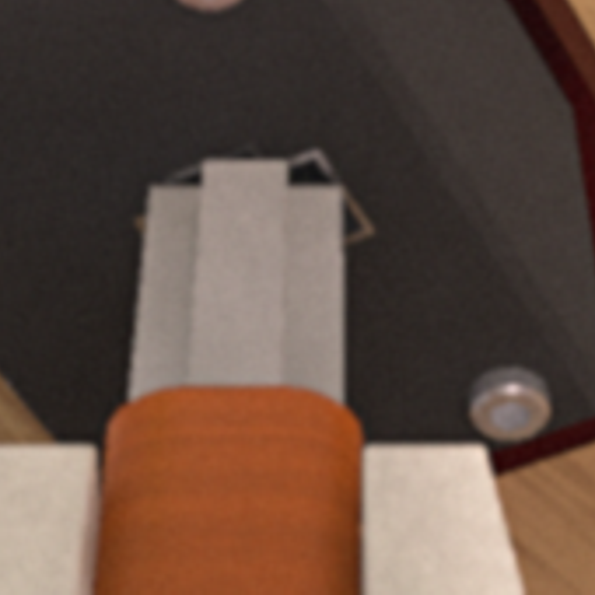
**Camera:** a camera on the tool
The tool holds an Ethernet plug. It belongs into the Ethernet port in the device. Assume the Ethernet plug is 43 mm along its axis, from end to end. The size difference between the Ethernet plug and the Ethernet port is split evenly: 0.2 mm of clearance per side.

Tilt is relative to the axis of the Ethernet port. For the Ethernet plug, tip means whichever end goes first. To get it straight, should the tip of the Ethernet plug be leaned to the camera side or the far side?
Lean it 3.0° to the far side.
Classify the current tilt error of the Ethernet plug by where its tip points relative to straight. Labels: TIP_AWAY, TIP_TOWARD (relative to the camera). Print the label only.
TIP_TOWARD
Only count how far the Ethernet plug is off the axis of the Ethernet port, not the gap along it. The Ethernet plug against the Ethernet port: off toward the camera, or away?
toward the camera
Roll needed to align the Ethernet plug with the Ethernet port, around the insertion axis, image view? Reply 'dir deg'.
ccw 26.8
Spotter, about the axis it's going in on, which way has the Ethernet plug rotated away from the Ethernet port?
Clockwise
